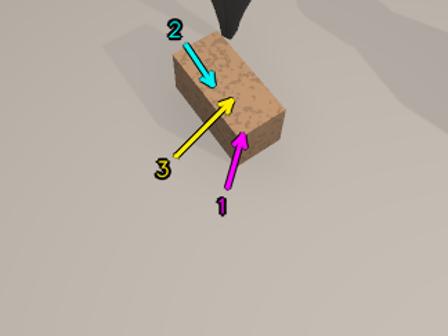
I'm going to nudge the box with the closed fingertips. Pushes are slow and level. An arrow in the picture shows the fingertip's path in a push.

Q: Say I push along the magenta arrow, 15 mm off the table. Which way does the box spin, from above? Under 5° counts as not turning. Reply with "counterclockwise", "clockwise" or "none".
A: counterclockwise
